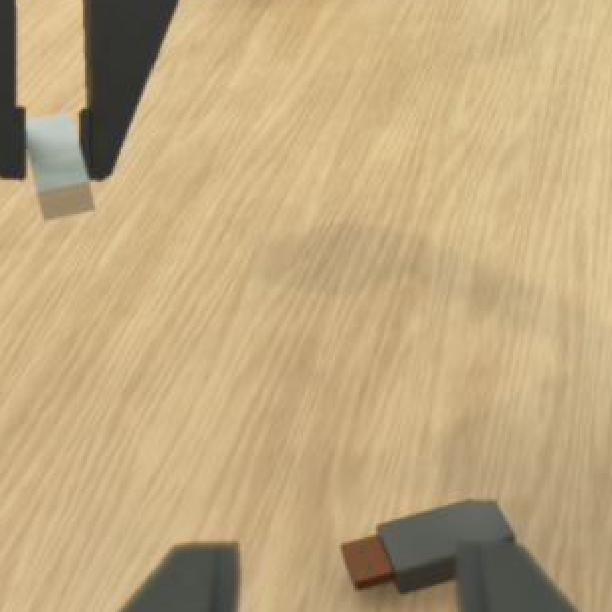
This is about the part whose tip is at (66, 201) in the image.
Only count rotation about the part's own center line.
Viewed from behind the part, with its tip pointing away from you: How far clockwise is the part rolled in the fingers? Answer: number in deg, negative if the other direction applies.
14.6

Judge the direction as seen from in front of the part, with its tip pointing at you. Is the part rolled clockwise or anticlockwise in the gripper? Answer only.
anticlockwise
